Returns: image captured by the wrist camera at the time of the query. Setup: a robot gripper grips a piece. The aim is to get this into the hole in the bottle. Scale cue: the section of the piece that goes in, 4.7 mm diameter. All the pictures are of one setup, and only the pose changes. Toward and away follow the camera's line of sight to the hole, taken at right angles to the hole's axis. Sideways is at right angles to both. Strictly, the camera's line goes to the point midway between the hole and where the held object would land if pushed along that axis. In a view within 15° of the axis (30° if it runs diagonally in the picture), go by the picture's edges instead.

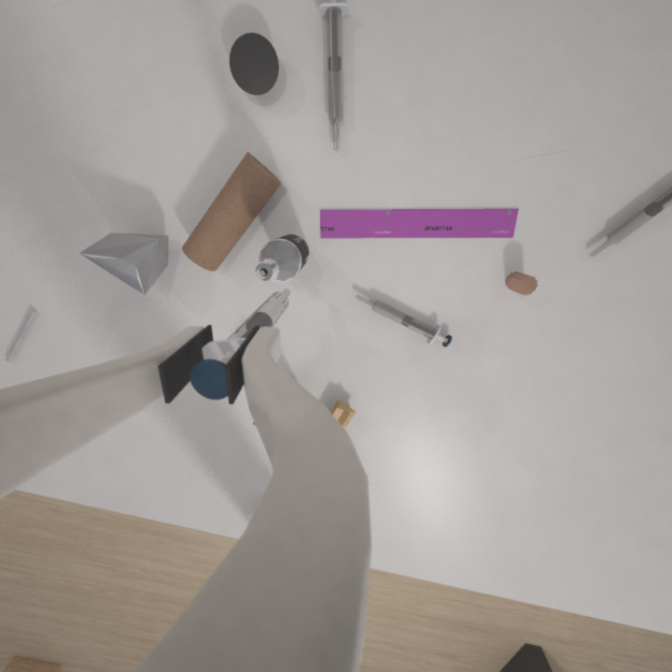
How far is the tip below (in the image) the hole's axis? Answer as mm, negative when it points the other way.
10.7
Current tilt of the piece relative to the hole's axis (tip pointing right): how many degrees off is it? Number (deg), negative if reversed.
3

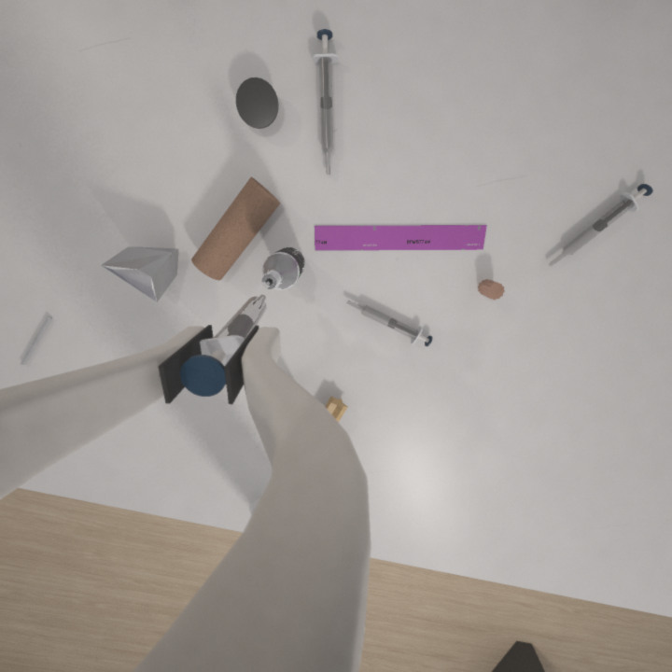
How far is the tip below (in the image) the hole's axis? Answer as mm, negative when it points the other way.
3.2
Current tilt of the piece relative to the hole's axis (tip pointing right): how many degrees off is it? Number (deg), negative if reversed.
-3

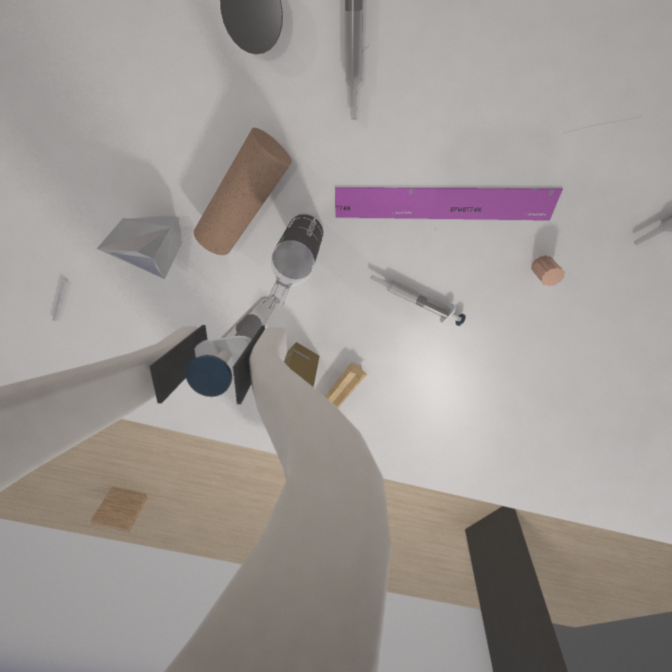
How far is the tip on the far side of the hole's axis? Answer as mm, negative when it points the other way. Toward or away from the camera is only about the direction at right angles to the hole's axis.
-1.4

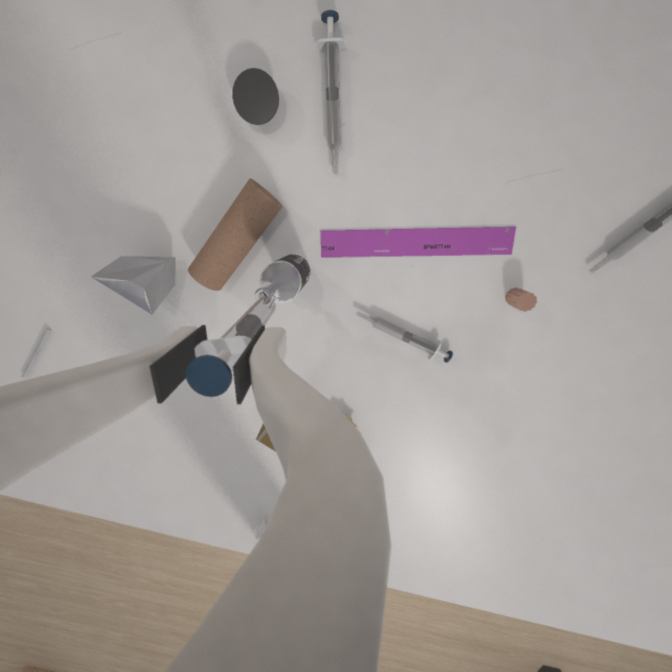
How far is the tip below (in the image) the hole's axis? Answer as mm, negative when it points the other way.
-0.1
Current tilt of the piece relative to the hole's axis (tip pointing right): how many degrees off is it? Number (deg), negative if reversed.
-3

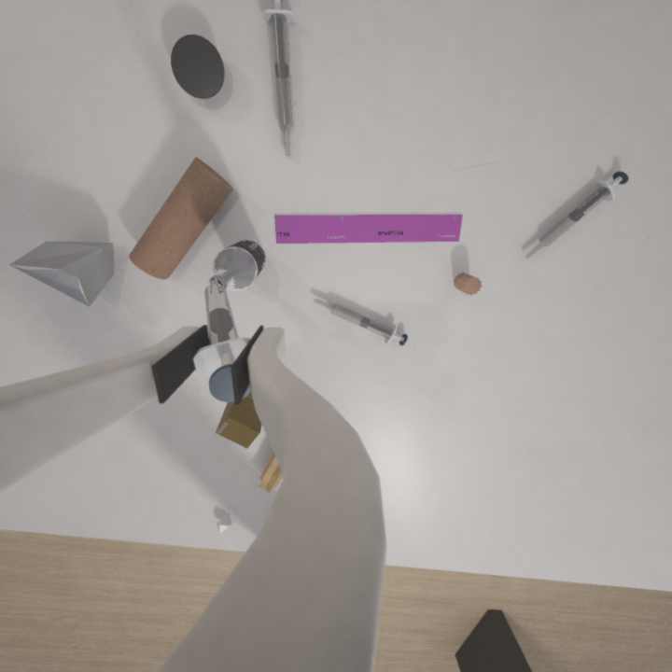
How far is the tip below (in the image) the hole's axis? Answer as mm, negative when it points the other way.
-2.5
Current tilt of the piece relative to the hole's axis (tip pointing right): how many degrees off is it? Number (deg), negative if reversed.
-17
